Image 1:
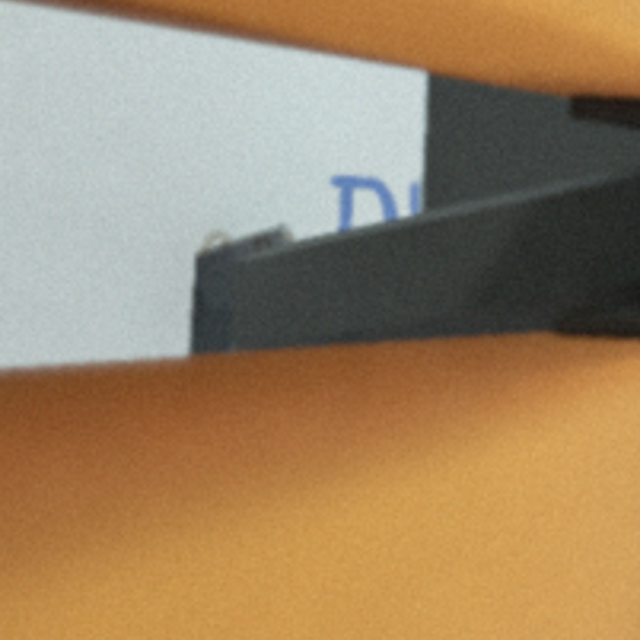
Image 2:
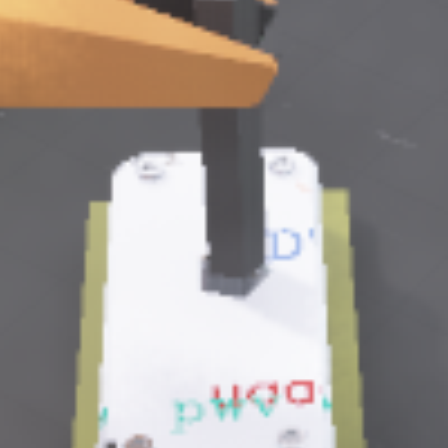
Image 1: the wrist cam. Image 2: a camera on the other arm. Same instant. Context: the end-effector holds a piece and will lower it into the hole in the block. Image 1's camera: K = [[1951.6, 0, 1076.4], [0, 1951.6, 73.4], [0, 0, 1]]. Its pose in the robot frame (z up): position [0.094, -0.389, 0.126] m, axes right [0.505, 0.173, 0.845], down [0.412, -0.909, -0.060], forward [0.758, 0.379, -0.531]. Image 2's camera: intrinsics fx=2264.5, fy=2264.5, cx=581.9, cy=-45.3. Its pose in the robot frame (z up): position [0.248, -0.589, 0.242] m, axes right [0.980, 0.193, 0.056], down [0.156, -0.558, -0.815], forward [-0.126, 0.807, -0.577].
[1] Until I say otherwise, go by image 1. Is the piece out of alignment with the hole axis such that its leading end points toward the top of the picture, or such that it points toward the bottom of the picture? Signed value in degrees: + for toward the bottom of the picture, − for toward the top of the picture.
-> 7
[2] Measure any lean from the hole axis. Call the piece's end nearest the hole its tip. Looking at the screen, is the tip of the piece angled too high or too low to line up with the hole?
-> Too low
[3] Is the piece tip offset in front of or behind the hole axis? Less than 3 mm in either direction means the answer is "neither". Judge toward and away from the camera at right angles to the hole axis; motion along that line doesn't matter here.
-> neither
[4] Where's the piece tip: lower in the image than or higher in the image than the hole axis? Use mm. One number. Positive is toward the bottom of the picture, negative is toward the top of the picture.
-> 0
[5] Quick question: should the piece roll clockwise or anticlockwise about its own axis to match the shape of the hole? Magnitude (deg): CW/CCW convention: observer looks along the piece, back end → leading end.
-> 0°
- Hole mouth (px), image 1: (258, 308)
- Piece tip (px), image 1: (286, 307)
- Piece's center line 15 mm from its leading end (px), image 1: (450, 275)
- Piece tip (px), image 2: (235, 261)
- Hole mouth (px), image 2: (232, 272)
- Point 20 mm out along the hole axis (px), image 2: (227, 164)
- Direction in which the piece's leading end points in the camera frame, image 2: [-0.03, 0.88, 0.48]
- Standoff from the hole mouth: 2 mm
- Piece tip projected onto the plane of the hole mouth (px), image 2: (235, 272)
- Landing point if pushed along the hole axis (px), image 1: (265, 306)
